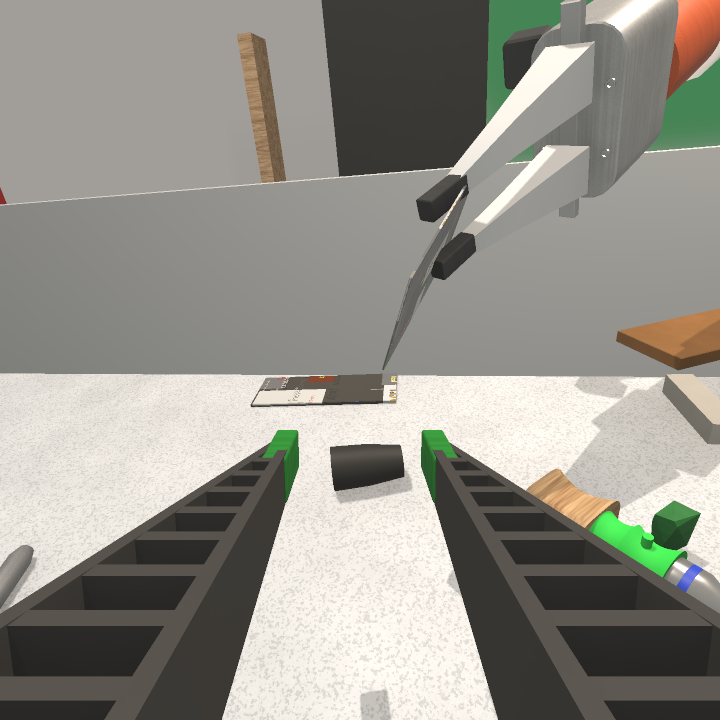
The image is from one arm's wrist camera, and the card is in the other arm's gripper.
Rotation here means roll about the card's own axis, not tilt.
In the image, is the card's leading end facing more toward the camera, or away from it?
Toward

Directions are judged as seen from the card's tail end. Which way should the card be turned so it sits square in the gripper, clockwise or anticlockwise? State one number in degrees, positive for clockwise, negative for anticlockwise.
+26.0

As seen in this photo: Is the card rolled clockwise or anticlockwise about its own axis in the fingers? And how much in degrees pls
Clockwise, 26.0°

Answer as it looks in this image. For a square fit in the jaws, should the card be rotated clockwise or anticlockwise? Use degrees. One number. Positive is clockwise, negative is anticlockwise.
-26.0
